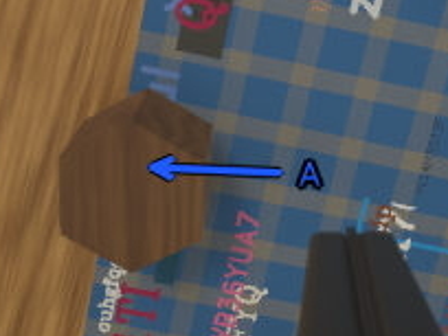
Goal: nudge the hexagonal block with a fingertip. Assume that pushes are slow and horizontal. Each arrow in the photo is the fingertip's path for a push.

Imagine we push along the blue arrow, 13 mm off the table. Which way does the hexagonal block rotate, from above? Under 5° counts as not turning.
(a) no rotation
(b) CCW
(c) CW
a
